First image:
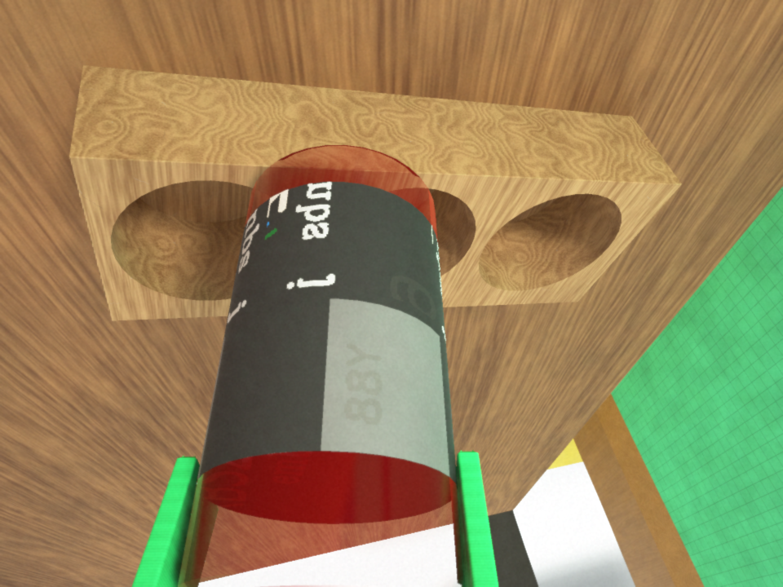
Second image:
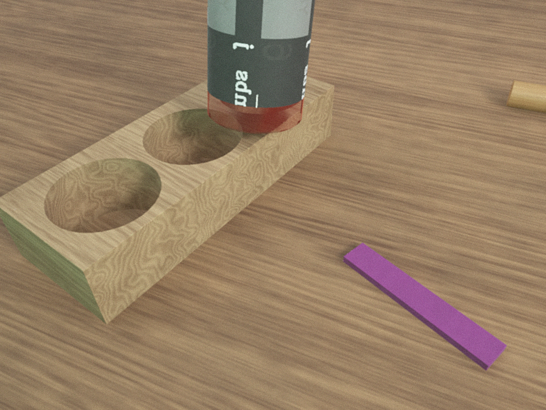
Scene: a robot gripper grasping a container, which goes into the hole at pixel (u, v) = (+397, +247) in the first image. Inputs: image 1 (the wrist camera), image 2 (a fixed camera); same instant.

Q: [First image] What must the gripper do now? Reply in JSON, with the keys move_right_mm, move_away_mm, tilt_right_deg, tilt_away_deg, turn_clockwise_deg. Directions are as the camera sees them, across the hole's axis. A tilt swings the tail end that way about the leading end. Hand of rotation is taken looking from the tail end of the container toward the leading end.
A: {"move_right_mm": 15.7, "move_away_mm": 37.1, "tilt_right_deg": 12, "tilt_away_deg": 3, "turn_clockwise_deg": 0}
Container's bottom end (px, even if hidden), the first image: (343, 213)
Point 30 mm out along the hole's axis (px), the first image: (416, 310)
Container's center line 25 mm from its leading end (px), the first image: (340, 274)
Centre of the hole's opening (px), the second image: (192, 134)
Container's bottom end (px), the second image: (254, 116)
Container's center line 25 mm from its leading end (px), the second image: (256, 77)
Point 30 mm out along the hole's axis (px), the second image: (186, 92)
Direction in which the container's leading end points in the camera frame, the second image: [-0.07, 0.85, 0.52]
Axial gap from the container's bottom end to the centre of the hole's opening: 9.4 mm
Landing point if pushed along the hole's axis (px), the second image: (255, 128)
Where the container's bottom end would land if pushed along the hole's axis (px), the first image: (338, 193)
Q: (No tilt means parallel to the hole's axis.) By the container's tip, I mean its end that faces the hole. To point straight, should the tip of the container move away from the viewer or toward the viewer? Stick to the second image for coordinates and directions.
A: away
